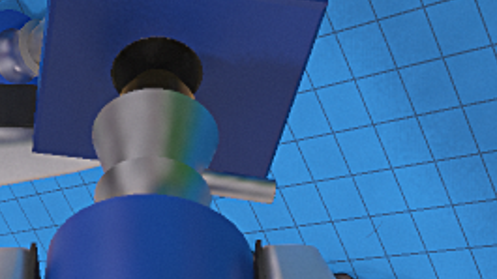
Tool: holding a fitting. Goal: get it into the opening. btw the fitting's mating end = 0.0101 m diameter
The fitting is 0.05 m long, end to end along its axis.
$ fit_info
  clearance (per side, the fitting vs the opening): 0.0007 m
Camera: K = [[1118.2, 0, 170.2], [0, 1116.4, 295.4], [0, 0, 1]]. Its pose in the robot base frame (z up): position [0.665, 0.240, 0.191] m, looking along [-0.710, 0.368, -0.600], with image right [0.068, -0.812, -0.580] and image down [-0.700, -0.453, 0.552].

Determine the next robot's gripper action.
Swing the fitting's back end 2.4° right, pivoting on its tip. Shift the fitting 0.2 cm closer to the camera. Then push it straight in.
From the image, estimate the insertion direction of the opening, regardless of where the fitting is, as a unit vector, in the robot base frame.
[0.09, 0.60, -0.79]
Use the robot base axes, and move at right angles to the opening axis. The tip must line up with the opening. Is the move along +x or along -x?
+x
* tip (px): [157, 89]
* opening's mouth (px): [157, 74]
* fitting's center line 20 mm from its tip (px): [153, 197]
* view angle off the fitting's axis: 39.9°
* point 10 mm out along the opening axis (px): [158, 125]
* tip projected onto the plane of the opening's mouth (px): [157, 88]
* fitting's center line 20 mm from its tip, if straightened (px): [159, 197]
